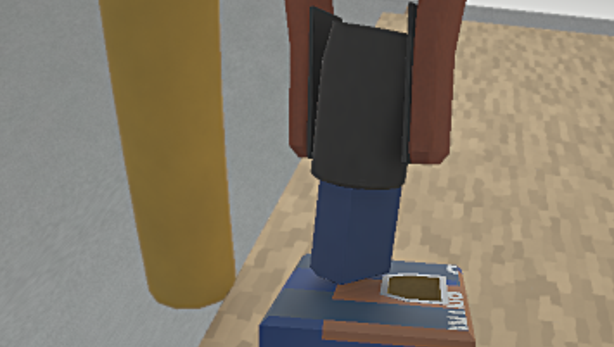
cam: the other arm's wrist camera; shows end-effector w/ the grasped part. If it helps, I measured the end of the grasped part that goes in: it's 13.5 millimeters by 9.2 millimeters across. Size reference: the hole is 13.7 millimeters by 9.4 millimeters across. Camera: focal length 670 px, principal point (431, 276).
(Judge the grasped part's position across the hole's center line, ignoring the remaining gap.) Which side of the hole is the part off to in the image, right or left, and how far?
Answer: Left, 12.2 mm

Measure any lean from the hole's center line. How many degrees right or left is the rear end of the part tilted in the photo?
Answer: 3.8° right.

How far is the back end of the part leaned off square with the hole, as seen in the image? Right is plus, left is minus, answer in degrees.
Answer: 3.8°

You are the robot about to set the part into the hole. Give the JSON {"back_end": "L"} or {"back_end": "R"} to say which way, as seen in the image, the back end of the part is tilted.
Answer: {"back_end": "R"}

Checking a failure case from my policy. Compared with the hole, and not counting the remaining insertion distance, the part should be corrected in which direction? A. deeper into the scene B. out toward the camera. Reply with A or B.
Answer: B
